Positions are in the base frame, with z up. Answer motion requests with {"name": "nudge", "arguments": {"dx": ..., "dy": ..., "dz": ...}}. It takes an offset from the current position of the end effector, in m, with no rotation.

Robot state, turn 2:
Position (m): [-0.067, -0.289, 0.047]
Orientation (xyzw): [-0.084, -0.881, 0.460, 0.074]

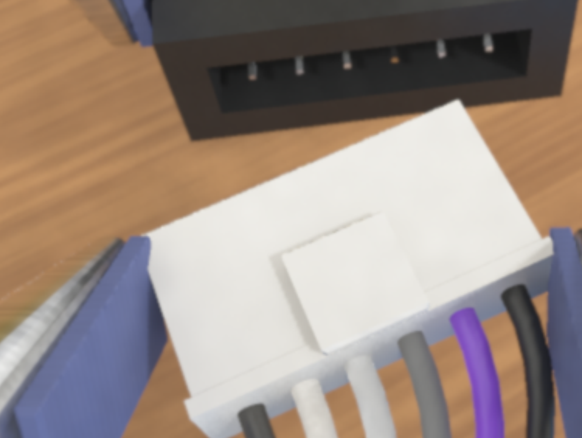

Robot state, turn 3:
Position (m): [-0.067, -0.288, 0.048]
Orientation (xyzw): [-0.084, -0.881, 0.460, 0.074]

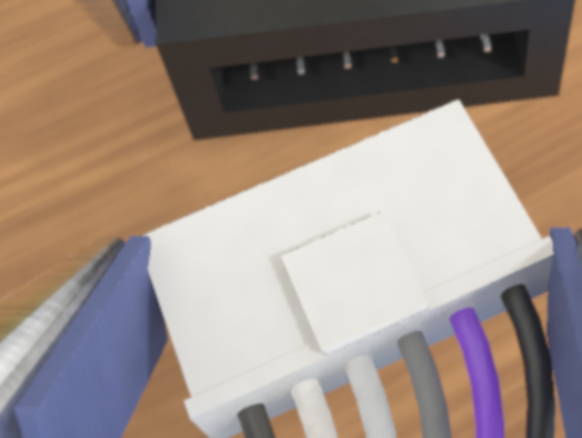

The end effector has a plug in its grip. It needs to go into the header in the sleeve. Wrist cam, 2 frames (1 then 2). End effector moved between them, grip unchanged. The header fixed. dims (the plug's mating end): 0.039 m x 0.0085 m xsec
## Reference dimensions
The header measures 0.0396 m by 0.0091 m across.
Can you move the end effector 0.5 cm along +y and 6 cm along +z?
{"name": "nudge", "arguments": {"dx": 0.000, "dy": 0.005, "dz": 0.060}}
